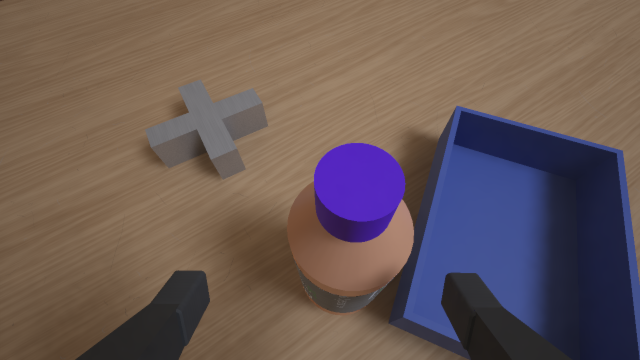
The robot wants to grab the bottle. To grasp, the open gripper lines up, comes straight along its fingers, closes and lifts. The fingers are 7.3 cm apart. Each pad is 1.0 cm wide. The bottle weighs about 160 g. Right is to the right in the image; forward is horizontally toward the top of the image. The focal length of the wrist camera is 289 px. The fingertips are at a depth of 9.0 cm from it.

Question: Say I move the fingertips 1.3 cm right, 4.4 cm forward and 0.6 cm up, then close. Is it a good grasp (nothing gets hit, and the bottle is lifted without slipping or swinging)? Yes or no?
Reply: Yes
